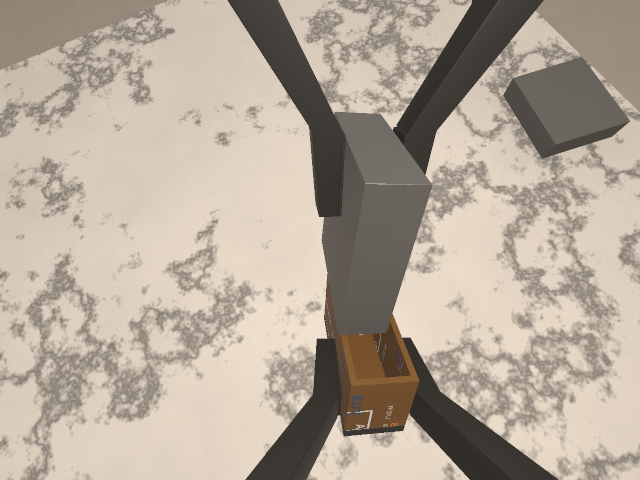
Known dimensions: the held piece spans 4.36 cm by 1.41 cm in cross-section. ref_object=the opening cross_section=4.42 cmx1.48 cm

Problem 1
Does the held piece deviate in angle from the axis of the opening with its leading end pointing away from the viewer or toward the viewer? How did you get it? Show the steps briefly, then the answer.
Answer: If it were straight, the held piece would be seen about 51° from end-on
It's seen about 46° from end-on
Its tail end leans 51 - 46 = 5° toward the viewer, so its leading end points away from the viewer
Final answer: Away
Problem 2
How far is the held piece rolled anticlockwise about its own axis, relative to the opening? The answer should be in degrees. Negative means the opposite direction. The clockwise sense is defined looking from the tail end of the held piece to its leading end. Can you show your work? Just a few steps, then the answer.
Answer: Across its leading end, its midline runs from (328, 280) to (369, 280)
Matched to the opening, that would run from (328, 280) to (369, 280)
So it's rolled about 0°
Final answer: 0
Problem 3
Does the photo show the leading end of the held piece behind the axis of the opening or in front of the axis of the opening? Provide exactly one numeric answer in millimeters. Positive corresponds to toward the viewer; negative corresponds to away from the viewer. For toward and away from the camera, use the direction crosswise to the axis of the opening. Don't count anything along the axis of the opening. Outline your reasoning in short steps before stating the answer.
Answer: Leading end at (349, 280), opening at (365, 316)
Gap along the axis ≈ 5.6 mm
Pushed straight in, it lands at (347, 293)
Its miss has a component of 20.8 px away from the viewer
Scale that way ≈ 2.07 px/mm
Offset = 20.8 / 2.07 = 10.0 mm
Final answer: -10.0
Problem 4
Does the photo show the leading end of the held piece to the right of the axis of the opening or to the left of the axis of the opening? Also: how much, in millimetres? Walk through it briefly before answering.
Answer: Leading end at (349, 280), opening at (365, 316)
Gap along the axis ≈ 5.6 mm
Pushed straight in, it lands at (347, 293)
Its miss has a component of 20.8 px to the left
Scale that way ≈ 3.03 px/mm
Offset = 20.8 / 3.03 = 6.9 mm
Final answer: 6.9 mm left
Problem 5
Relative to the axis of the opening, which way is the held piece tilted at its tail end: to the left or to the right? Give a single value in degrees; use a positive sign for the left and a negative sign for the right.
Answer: -3
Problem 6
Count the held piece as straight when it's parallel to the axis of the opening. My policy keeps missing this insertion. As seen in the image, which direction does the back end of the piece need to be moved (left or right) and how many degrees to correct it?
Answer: Left, 3 degrees
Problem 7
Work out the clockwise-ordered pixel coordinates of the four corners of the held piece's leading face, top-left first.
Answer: (321, 240), (357, 240), (386, 333), (338, 335)
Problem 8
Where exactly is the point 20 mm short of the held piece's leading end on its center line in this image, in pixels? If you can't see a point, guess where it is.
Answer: (358, 233)
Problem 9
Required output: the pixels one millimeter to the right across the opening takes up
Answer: 3.2
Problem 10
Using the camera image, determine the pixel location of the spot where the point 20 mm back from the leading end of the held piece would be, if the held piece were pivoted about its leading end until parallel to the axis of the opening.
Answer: (355, 229)
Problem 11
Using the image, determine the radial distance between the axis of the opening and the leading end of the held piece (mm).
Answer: 12.2
